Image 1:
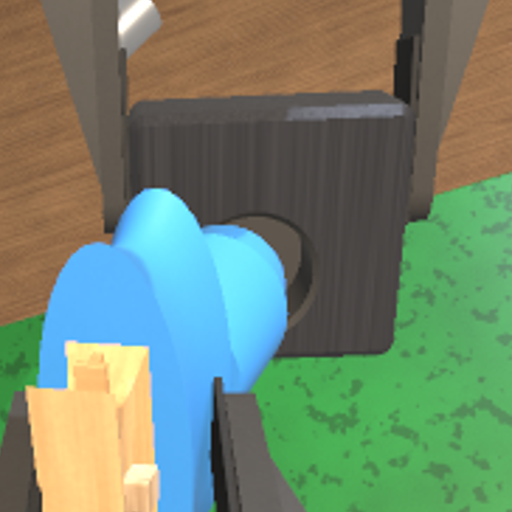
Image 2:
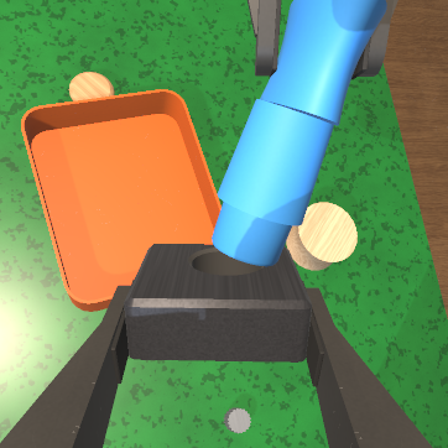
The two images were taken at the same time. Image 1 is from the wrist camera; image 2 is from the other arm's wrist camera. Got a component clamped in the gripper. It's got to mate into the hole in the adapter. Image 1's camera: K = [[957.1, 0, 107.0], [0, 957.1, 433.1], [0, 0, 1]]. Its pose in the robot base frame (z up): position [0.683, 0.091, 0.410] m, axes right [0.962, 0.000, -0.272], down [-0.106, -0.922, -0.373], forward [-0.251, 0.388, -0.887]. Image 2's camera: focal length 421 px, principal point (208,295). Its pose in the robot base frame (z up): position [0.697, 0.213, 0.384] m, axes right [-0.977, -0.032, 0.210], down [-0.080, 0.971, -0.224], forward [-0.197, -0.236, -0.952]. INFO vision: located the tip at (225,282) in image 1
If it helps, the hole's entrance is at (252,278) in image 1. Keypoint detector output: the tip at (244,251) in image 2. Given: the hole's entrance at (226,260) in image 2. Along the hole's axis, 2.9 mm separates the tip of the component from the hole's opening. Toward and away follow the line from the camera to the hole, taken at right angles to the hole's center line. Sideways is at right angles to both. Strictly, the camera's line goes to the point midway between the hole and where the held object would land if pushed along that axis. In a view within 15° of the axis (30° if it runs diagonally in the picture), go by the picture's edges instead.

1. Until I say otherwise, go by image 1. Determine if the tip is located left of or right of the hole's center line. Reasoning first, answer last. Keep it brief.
Tip at (225,282), hole at (252,278)
Gap along the axis ≈ 2.9 mm
Pushed straight in, it lands at (223,276)
Its miss has a component of 26.5 px left
Scale that way ≈ 6.23 px/mm
Offset = 26.5 / 6.23 = 4.3 mm
Final answer: left

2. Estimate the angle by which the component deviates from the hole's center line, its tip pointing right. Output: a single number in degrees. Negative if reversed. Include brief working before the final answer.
Tip at (225,282)
50 mm back along its center line: (136,426)
If it were straight, that would be at (265,421)
The difference has a component of 124.9 px left
At about 8.65 px/mm, that's 124.9 / 8.65 = 14.4 mm
Its rear end leans asin(14.4 / 50) = 17° that way, so its tip points right
Final answer: 17

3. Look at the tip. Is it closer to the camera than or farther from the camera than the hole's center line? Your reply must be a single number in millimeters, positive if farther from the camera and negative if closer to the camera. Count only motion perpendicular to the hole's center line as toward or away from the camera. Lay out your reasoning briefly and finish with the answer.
Image 1: tip at (225,282), hole at (252,278)
Image 2: tip at (244,251), hole at (226,260)
Let g be the gap along the axis, d the offset away from image 1's camera, and s the offset to the right in image 1
s ≈ -4.3 mm
In image 1 it looks -1.1 mm out along the axis: 0.33 g + 0.94 d + 0.04 s = -1.1
In image 2 it looks 2.5 mm out along the axis: 0.93 g + 0.34 d - 0.12 s = 2.5
Solving: g = 2.9 mm, d = -2.0 mm
Final answer: -2.0
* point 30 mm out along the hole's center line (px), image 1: (278,348)
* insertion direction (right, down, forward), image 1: [0.02, -0.46, 0.89]
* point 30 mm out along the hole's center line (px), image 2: (229,147)
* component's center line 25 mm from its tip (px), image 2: (276,161)
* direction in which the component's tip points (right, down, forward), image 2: [-0.30, 0.86, 0.41]
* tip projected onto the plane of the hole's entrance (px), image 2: (243,260)
